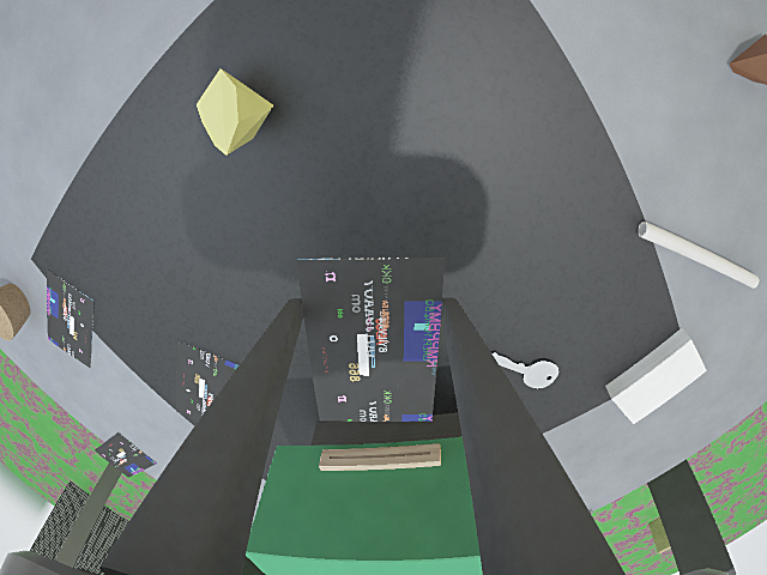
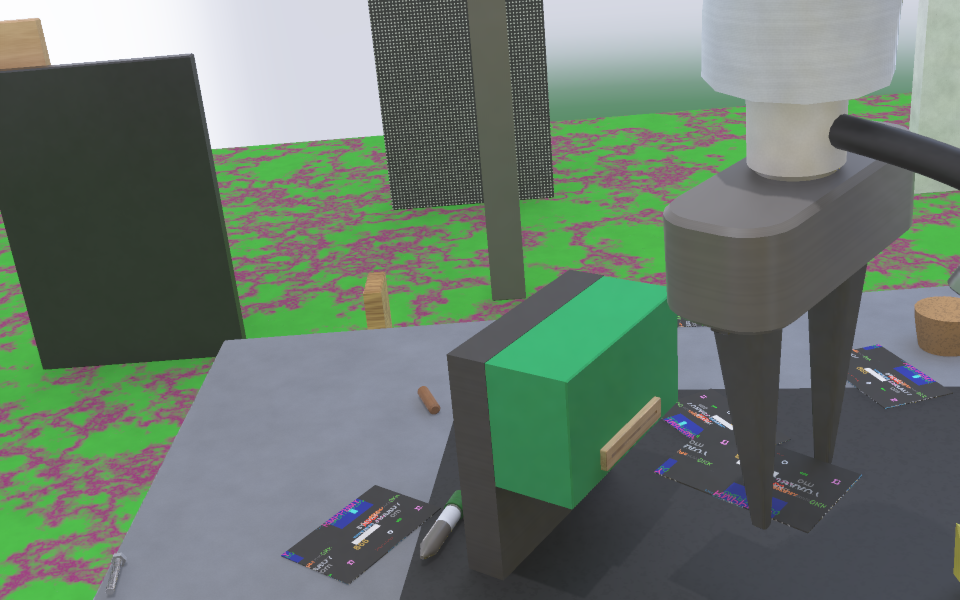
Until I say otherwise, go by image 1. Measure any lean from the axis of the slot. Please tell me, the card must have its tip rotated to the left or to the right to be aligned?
To the right.
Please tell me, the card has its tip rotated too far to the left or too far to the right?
Too far to the left.
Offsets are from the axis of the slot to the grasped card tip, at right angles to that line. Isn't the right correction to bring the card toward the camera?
No
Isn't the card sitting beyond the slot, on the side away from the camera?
No
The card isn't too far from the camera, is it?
No, it isn't.
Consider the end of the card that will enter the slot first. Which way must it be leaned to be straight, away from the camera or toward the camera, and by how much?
Toward the camera, 2°
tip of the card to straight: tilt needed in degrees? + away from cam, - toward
-2°
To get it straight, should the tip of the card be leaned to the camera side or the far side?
Lean it 2° to the camera side.
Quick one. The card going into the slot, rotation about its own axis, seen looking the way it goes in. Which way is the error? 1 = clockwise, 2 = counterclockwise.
2
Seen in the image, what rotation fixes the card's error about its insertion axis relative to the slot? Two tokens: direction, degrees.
clockwise 4
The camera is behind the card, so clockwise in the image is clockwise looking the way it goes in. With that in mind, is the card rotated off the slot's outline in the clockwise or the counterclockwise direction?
It's rotated off in the counterclockwise direction.
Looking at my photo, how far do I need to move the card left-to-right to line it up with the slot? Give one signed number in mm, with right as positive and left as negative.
-4 mm
